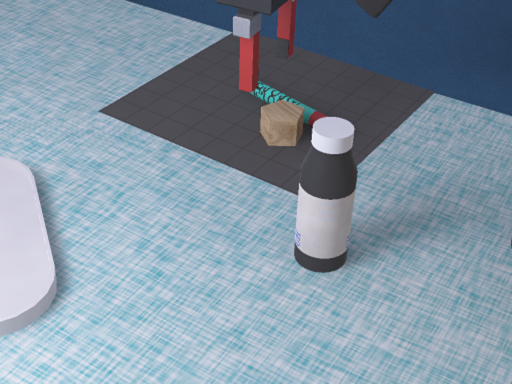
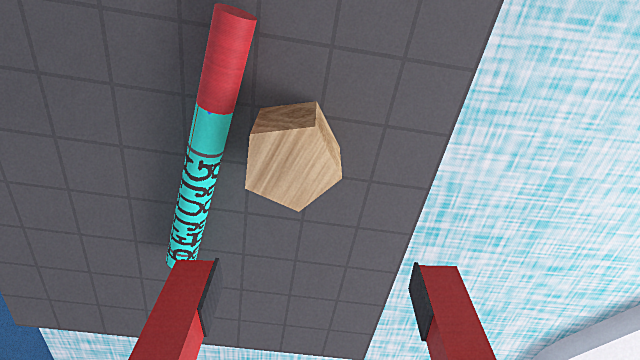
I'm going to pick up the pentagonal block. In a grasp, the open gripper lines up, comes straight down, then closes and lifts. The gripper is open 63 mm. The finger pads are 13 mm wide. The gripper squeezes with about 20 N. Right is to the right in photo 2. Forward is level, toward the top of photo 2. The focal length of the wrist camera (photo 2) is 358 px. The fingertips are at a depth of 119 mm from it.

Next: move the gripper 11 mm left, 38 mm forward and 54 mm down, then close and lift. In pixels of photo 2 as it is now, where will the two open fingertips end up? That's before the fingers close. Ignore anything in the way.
[214, 104] and [369, 108]

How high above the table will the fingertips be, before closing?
19 mm

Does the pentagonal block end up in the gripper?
No.

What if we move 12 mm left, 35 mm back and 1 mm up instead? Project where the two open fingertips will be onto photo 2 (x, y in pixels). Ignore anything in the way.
[203, 337] and [368, 341]

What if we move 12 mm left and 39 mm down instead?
[215, 202] and [363, 205]
